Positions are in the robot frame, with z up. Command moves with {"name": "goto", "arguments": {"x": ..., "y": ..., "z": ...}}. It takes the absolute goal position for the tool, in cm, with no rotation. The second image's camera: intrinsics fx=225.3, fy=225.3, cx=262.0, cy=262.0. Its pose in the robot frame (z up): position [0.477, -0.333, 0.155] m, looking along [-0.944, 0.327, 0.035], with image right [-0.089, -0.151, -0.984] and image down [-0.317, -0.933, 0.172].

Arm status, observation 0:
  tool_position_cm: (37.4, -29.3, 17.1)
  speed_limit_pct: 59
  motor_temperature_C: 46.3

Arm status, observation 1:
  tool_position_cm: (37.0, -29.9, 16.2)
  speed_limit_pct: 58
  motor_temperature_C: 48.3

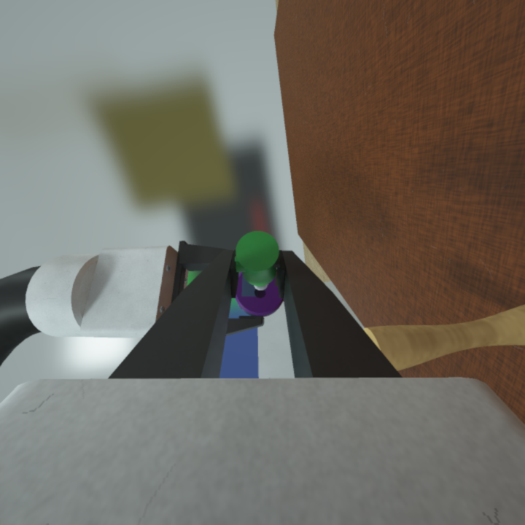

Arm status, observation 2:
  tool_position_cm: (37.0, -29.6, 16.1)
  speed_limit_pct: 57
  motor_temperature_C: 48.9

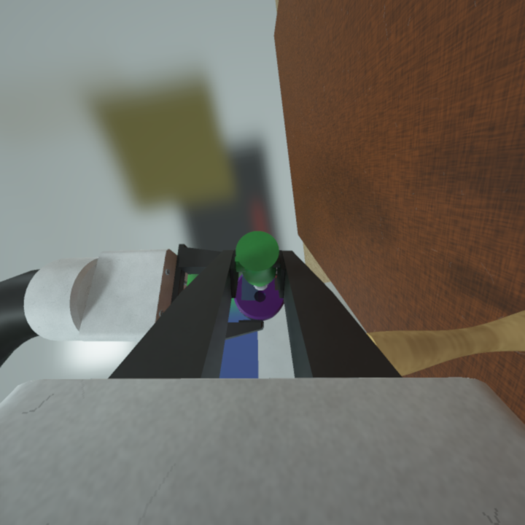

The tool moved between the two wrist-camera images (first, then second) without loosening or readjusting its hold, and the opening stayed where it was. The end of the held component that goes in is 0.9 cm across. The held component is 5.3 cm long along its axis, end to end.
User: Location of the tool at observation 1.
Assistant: (37.0, -29.9, 16.2)
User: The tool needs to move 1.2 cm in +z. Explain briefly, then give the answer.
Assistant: Now at (37.0, -29.6, 16.1)
Move by (0.0, 0.0, 1.2)
x: 37.0 + 0.0 = 37.0
y: -29.6 + 0.0 = -29.6
z: 16.1 + 1.2 = 17.3
Answer: {"name": "goto", "arguments": {"x": 37.0, "y": -29.6, "z": 17.3}}
